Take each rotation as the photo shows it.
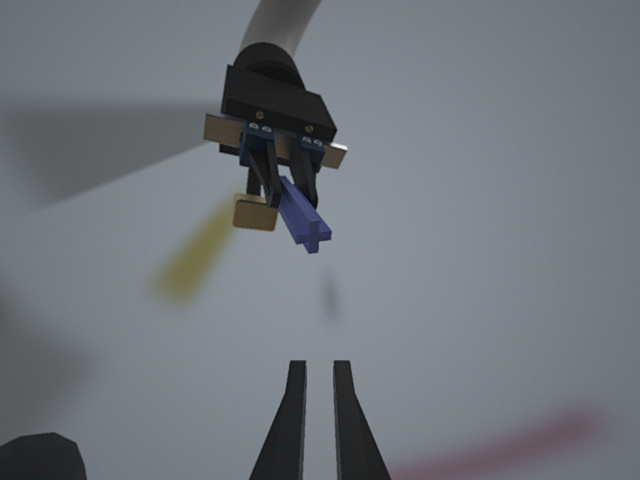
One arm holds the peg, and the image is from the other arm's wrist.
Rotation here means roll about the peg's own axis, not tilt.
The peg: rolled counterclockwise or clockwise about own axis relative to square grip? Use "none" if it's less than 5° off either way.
counterclockwise
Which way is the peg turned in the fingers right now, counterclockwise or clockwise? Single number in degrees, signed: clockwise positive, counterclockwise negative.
-13.9
